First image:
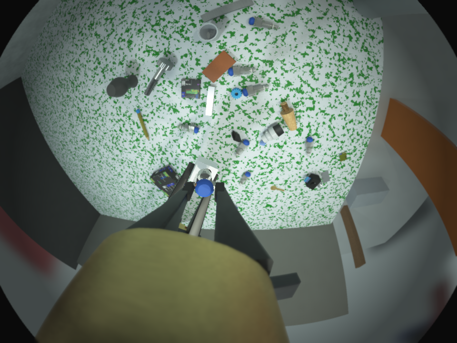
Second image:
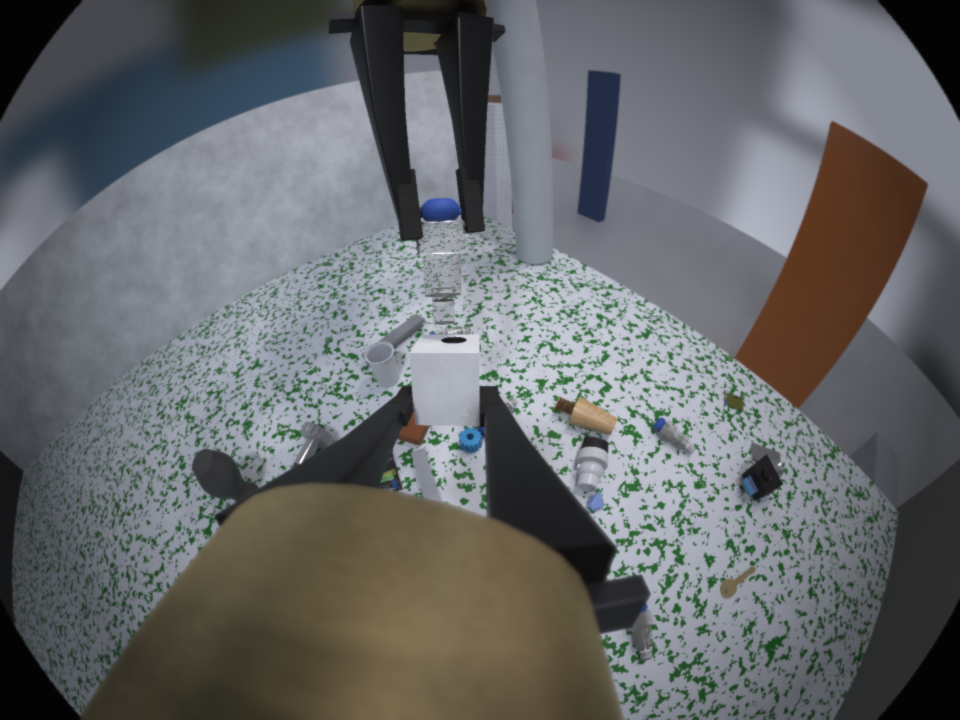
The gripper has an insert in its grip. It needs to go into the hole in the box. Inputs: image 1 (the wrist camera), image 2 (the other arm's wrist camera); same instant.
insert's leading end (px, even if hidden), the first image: (204,172)
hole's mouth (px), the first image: (206,173)
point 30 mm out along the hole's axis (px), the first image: (207,181)
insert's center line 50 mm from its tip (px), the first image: (204,187)
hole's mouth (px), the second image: (453,340)
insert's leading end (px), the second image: (444,322)
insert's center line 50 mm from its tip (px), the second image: (440,214)
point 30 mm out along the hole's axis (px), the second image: (452,275)
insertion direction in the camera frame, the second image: [0.00, 0.95, 0.32]
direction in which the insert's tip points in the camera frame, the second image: [0.02, 0.95, 0.30]
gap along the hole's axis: 7.9 mm
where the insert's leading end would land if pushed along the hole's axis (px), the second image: (444,339)
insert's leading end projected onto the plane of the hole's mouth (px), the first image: (204,170)
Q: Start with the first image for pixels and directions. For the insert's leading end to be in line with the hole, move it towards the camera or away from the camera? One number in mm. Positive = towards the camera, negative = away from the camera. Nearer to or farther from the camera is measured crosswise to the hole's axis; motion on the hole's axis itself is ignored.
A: -3.6
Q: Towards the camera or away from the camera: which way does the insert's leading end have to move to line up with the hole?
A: away
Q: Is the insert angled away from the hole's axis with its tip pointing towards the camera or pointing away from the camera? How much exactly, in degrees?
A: away, 2 degrees
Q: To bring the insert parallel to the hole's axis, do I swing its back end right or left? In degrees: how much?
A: right, 1 degree
